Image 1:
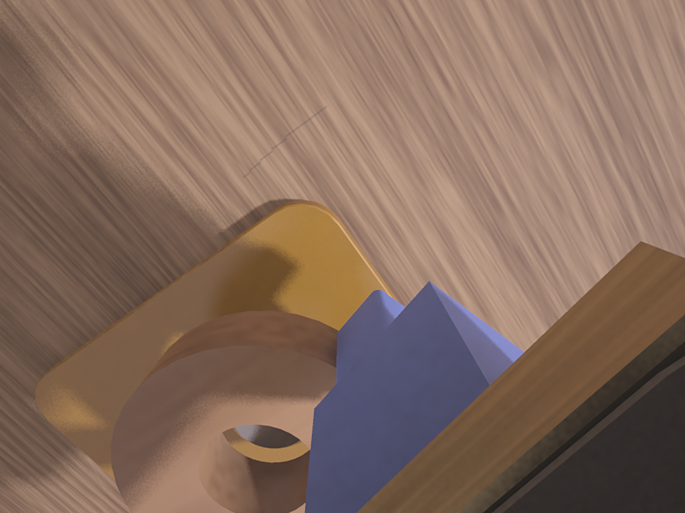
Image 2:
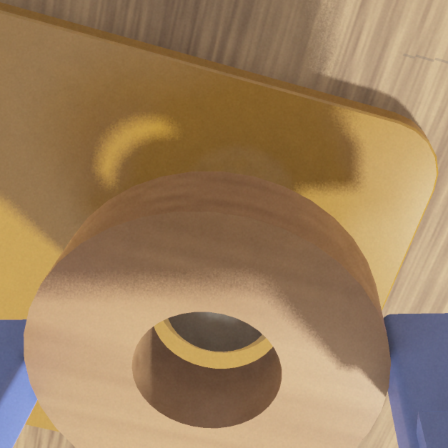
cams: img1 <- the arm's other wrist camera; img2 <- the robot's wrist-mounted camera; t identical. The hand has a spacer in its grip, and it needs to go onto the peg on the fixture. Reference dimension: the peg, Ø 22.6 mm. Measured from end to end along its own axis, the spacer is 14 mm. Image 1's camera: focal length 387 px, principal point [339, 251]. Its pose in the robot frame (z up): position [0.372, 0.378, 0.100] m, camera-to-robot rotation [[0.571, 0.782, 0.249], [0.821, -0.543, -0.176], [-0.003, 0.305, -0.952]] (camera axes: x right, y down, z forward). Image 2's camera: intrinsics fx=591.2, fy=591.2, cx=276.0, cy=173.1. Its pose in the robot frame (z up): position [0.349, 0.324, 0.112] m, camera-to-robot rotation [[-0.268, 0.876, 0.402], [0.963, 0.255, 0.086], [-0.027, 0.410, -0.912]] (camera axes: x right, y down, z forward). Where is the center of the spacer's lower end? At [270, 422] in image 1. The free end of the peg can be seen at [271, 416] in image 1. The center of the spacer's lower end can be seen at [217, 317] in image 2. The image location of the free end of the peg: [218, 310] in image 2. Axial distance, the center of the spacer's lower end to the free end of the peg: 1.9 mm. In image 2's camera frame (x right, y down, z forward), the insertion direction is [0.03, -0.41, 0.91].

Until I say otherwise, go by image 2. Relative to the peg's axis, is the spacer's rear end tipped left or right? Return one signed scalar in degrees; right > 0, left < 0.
0
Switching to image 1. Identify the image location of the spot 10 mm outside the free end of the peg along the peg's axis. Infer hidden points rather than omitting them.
[263, 451]
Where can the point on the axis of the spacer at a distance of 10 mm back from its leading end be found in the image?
[262, 458]
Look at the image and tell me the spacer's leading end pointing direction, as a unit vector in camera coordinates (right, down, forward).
[0.00, -0.30, 0.95]
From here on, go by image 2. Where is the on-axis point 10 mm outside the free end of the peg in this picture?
[211, 348]
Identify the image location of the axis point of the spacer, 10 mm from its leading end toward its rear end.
[209, 357]
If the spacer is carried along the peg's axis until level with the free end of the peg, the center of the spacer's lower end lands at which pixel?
[218, 310]
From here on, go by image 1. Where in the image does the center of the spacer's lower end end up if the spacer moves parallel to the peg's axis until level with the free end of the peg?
[272, 416]
